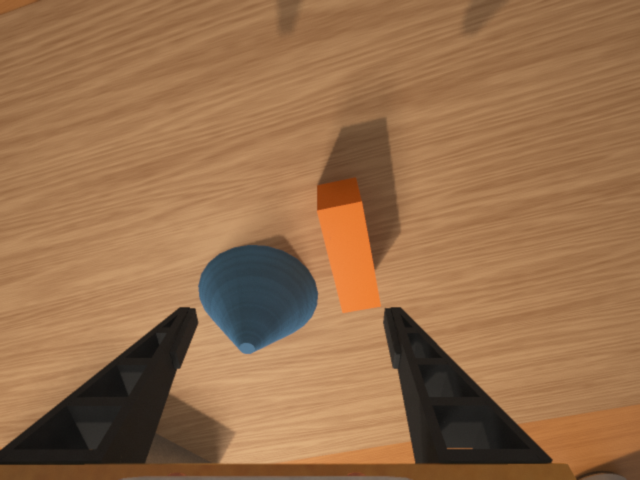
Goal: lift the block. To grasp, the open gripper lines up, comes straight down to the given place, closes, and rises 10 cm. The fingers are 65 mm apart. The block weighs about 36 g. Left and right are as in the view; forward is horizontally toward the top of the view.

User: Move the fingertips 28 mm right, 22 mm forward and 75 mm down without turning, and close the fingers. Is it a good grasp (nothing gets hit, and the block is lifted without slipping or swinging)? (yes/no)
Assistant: no

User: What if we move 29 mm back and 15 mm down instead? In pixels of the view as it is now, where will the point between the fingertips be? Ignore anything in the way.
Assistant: (295, 344)

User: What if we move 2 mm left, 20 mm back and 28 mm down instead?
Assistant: (291, 307)

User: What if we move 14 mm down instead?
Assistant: (293, 289)

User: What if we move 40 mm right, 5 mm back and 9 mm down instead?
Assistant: (398, 309)
